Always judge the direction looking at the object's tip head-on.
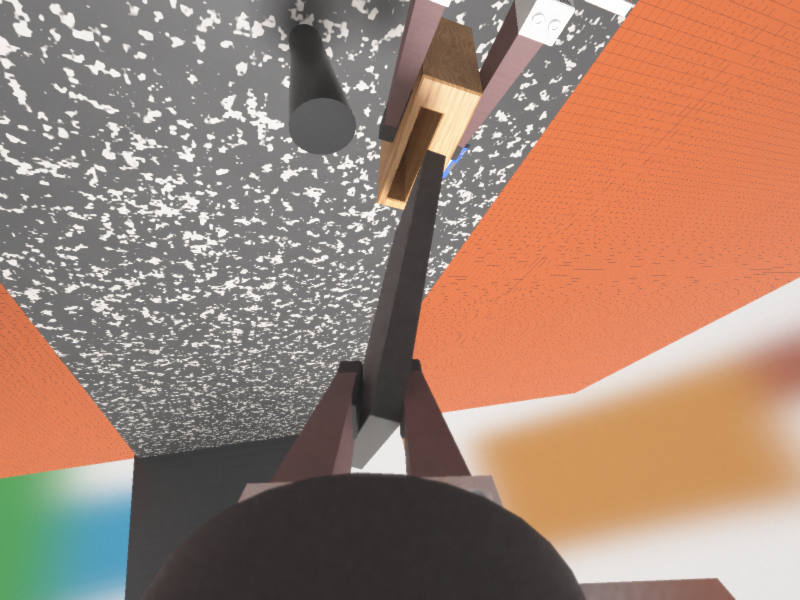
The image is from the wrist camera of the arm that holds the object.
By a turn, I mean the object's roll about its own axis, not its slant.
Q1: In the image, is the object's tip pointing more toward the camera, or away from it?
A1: Away

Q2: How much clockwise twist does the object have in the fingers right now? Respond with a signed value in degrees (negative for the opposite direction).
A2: -15

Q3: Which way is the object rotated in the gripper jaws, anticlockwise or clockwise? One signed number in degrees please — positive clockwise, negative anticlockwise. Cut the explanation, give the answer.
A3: -15
